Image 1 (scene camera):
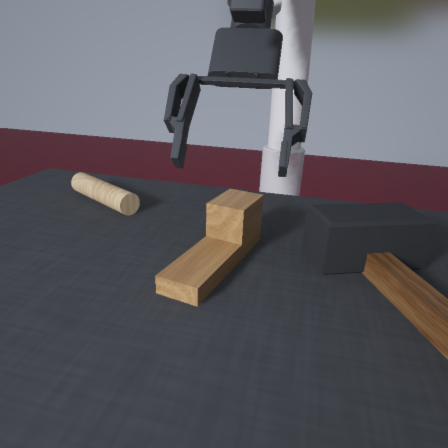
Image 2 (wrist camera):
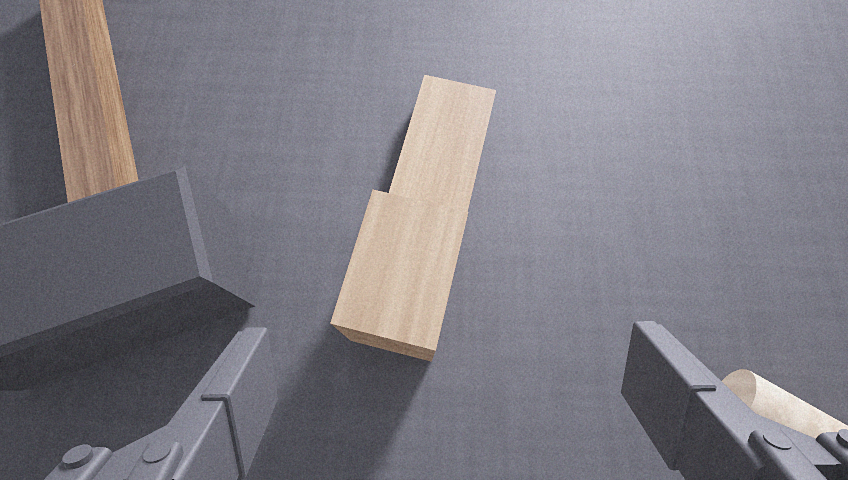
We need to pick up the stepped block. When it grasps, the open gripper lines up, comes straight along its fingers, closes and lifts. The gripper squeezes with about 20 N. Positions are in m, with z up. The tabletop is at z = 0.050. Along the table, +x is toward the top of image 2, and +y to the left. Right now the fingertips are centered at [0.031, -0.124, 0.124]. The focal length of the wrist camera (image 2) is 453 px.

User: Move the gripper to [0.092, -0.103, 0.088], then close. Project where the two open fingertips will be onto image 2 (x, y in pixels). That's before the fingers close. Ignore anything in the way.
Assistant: [263, 220] and [517, 217]

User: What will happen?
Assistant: It's held firmly, and lifts cleanly.
